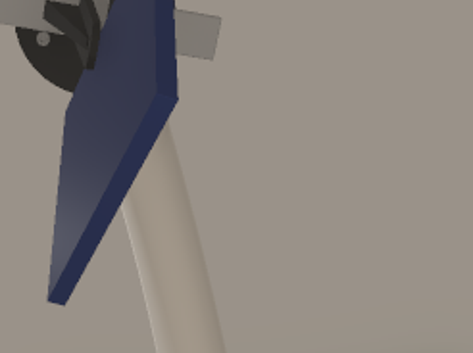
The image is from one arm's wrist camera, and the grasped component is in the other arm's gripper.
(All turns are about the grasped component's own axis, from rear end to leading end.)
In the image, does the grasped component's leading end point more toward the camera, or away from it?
toward
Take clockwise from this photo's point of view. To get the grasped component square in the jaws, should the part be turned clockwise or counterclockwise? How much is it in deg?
10° counterclockwise
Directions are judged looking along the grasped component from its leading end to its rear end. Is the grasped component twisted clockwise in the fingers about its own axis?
yes
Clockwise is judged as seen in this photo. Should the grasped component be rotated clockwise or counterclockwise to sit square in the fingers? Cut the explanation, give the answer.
counterclockwise
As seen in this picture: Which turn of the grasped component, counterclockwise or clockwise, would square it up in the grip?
counterclockwise
